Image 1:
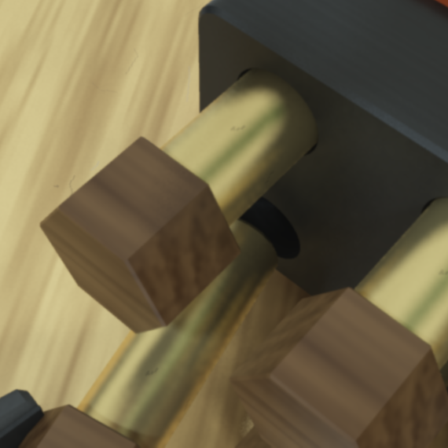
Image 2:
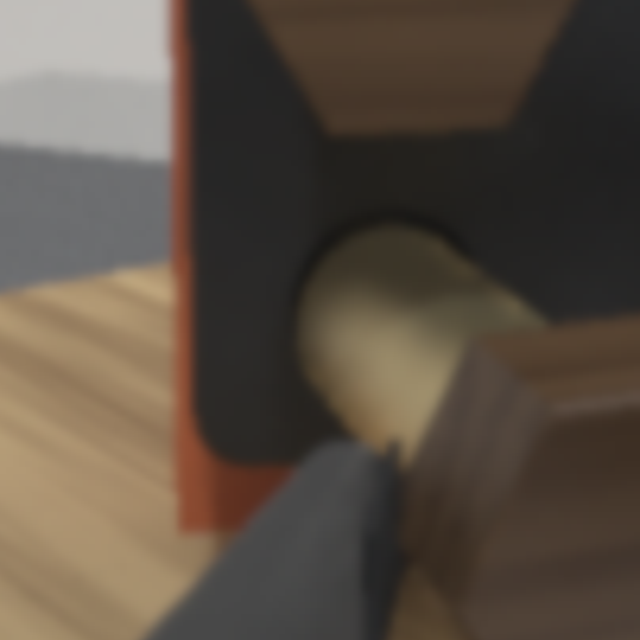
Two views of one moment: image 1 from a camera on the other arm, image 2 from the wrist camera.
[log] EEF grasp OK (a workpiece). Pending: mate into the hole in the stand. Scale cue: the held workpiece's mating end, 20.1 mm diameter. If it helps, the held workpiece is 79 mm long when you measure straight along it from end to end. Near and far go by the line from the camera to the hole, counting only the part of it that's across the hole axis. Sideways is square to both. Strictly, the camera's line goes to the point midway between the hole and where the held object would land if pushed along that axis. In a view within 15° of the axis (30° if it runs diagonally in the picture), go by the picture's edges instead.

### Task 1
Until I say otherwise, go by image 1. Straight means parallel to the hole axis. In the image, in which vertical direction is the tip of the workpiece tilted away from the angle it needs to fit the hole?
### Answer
Up

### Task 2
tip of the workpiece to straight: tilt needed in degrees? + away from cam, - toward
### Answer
-4°

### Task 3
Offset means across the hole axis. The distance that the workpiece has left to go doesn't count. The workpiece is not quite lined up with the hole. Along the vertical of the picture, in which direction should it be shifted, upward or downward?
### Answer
Downward

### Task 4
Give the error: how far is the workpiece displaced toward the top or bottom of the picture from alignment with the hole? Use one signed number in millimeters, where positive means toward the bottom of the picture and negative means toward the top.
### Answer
-1.0 mm
